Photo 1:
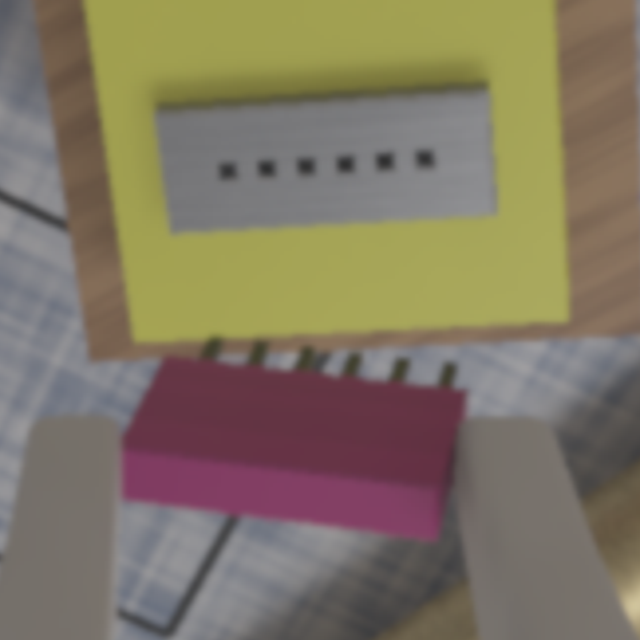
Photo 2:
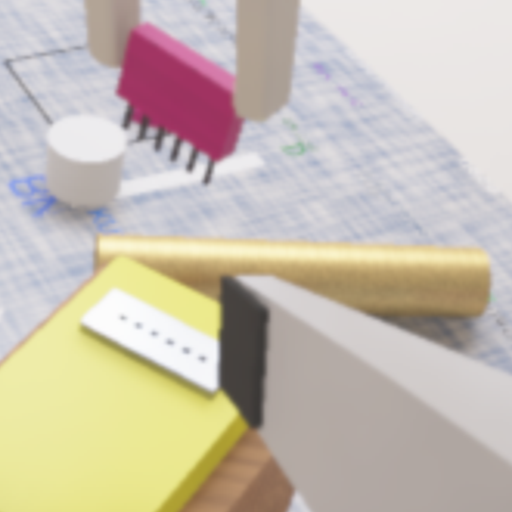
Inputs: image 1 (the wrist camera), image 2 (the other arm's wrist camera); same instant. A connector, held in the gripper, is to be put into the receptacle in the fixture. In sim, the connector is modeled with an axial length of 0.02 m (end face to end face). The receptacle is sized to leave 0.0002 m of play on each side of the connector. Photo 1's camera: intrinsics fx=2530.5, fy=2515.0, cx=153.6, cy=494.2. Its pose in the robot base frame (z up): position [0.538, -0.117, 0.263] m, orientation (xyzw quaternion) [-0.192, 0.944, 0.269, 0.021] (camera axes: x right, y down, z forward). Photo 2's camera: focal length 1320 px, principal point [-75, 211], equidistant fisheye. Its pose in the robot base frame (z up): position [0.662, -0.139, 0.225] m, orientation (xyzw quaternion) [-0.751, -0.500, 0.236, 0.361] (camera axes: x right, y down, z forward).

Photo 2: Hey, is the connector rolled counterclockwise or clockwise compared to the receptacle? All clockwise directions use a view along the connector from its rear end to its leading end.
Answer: Clockwise
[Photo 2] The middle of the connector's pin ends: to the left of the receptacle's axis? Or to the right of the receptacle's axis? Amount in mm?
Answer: Left, 4.6 mm
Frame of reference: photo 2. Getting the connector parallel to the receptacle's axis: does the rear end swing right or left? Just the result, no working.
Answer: Left
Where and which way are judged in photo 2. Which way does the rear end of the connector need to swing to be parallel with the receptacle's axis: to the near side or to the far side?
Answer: Far side
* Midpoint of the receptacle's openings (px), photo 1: [325, 166]
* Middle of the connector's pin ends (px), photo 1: [332, 354]
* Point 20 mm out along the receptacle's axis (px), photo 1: [304, 261]
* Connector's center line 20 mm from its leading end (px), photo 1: [275, 494]
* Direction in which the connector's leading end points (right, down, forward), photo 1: [0.25, -0.52, 0.82]
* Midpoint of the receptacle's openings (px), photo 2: [162, 337]
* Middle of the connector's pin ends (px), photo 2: [164, 155]
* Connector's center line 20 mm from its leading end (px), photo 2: [192, 57]
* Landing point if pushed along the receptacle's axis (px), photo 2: [138, 333]
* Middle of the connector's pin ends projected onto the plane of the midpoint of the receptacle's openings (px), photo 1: [370, 144]
